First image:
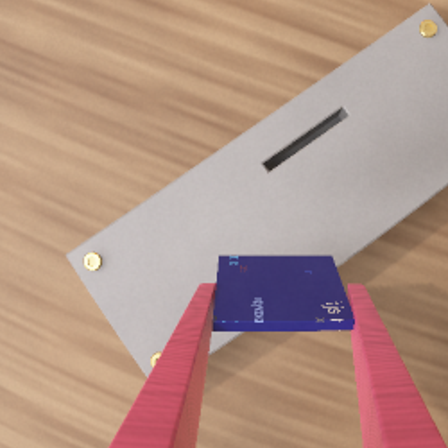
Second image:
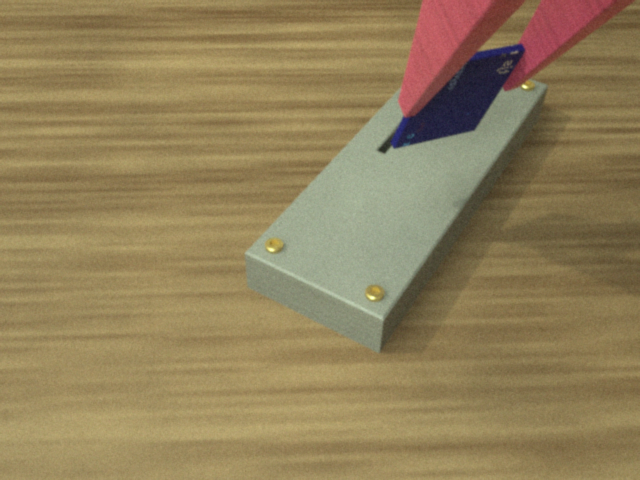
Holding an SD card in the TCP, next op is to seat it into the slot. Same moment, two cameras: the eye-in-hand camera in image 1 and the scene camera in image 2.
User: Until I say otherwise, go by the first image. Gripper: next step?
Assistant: Tilt the SD card's top 3 deg left and 19 deg toward the top of the picture, pivoting on its leading end. Turn it 36 deg counterclockwise, as seen from its top. Move the SD card 8 mm right and 29 mm toward the top of the picture. Then push it straight in.
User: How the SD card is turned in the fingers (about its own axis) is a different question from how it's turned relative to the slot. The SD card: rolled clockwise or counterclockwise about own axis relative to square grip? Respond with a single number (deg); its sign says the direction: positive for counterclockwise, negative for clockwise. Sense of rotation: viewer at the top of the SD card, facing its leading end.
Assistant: -1
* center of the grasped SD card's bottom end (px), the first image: (275,260)
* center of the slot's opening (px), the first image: (306,139)
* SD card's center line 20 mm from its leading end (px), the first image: (280,298)
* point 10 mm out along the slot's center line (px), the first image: (308,132)
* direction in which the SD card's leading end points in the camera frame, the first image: [-0.05, -0.09, 0.99]
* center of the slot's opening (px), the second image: (399,129)
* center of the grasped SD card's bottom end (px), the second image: (433,136)
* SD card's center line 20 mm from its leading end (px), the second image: (460,88)
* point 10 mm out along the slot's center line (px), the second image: (403,102)
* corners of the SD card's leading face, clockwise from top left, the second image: (390,142), (471,124), (474,131), (393,149)
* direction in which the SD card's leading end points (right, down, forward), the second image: [-0.19, 0.44, 0.88]
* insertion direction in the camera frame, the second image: [-0.02, 0.68, 0.73]
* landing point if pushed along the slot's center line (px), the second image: (423,196)
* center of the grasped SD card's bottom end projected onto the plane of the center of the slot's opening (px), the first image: (275,257)
